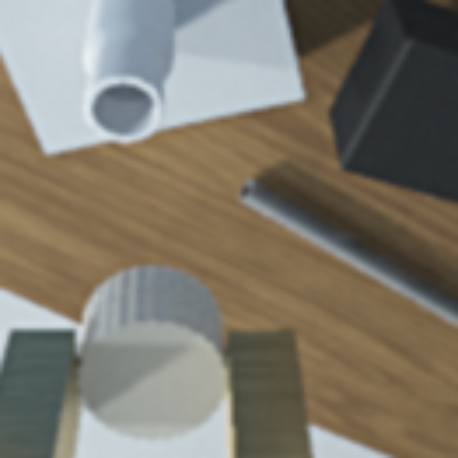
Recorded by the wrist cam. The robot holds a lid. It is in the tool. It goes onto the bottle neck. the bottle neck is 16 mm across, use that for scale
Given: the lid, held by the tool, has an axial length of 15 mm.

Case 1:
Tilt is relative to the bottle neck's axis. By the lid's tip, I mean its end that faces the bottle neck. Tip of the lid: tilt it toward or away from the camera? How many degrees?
Toward, 15°
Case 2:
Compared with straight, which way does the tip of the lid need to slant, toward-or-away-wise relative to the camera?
Toward the camera
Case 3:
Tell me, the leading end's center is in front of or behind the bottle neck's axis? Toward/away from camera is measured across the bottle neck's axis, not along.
In front
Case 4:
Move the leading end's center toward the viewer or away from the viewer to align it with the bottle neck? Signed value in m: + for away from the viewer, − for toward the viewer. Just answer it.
0.0033
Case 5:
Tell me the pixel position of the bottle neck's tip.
(124, 110)
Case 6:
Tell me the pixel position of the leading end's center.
(152, 325)
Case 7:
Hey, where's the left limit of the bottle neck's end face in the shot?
(84, 107)
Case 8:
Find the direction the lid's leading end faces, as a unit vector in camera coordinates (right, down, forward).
[-0.03, -0.47, 0.88]
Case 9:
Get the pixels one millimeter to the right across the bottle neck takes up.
5.0
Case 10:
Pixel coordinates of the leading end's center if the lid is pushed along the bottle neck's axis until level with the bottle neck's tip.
(160, 98)
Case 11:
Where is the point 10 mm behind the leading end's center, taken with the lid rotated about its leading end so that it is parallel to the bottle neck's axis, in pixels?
(151, 377)
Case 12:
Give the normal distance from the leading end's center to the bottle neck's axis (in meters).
0.0078 m
